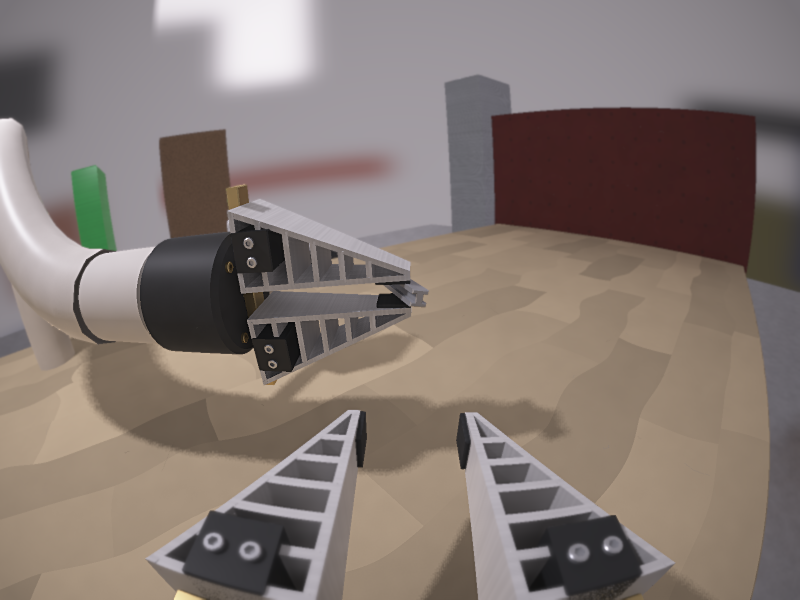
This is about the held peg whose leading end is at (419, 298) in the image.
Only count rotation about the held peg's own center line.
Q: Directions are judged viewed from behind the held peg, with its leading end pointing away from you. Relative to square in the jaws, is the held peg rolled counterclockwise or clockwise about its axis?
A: Counterclockwise
